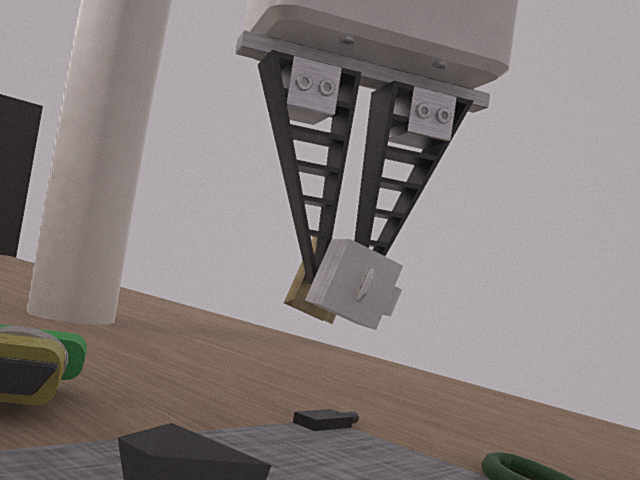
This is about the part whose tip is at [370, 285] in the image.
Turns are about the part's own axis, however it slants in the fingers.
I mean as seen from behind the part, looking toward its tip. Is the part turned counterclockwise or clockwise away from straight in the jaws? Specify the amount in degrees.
16° counterclockwise

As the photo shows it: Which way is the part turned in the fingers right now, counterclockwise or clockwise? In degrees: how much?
16° clockwise

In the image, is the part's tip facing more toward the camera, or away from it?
Toward

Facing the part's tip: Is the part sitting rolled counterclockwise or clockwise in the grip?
Clockwise

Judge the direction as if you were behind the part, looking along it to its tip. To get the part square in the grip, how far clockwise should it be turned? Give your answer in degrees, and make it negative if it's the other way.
16
